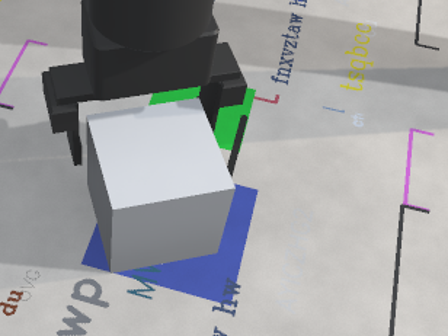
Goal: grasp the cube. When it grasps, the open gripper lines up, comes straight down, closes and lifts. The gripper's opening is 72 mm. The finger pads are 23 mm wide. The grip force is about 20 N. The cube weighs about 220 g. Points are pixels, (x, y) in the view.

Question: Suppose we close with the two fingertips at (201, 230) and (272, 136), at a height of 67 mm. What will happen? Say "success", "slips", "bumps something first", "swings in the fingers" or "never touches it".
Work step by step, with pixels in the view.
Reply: Way in: clear.
Between the pads: nothing. They close 4 mm short of it.
Answer: never touches it
